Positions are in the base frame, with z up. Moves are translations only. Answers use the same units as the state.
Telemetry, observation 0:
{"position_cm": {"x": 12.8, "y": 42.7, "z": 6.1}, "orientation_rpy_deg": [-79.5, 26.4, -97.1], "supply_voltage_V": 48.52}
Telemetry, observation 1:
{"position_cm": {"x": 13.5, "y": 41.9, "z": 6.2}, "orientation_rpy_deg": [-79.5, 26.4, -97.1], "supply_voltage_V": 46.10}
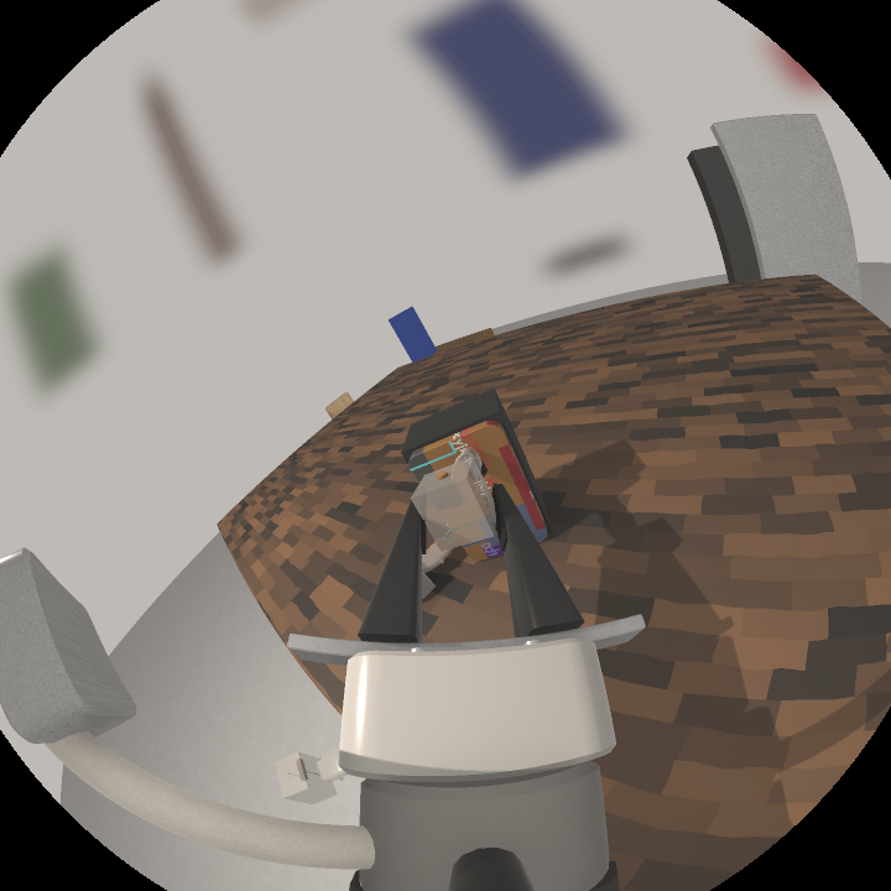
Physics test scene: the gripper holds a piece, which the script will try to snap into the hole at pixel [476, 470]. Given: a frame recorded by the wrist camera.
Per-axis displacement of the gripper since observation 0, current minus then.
{"x": 0.7, "y": -0.8, "z": 0.1}
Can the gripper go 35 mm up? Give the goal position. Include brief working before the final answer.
Now at {"x": 13.5, "y": 41.9, "z": 6.2}
Move by {"x": 0.0, "y": 0.0, "z": 3.5}
x: 13.5 + 0.0 = 13.5
y: 41.9 + 0.0 = 41.9
z: 6.2 + 3.5 = 9.7
So: {"x": 13.5, "y": 41.9, "z": 9.7}
